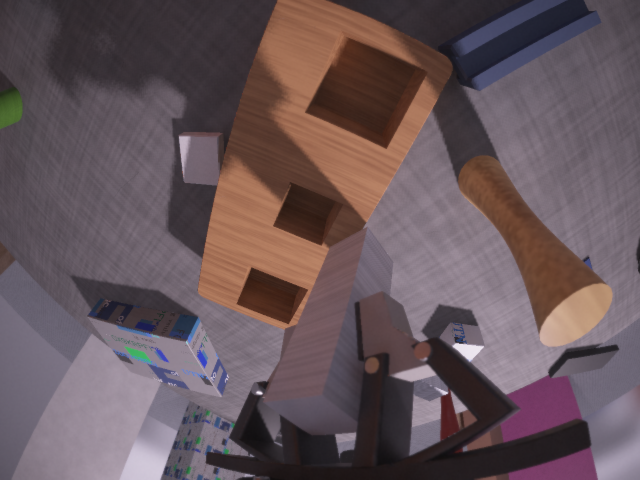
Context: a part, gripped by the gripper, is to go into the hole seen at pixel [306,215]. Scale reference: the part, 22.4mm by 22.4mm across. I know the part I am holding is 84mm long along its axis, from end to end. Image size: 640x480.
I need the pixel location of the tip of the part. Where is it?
(361, 254)
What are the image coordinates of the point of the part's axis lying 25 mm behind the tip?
(353, 287)
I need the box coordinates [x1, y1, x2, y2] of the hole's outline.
[272, 181, 343, 246]
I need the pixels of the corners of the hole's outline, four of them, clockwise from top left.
(290, 181), (343, 204), (321, 246), (272, 226)
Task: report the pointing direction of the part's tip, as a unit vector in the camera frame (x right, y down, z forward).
[0.25, -0.51, 0.82]
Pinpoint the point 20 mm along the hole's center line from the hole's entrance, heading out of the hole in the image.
(298, 240)
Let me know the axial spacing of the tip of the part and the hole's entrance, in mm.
2.4
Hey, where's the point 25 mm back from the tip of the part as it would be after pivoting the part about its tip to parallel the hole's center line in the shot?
(361, 290)
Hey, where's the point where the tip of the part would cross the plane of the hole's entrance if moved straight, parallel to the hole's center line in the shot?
(361, 251)
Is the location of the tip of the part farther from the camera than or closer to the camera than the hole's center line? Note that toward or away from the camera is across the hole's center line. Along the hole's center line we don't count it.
Farther
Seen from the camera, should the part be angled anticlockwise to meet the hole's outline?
Yes
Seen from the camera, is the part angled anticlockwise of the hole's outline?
No
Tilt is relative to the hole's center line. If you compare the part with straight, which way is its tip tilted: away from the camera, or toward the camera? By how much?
Away from the camera, 2 degrees
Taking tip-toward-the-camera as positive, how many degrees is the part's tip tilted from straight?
-2 degrees
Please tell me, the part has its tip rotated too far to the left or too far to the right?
Too far to the right.
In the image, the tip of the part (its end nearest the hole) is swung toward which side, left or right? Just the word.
right
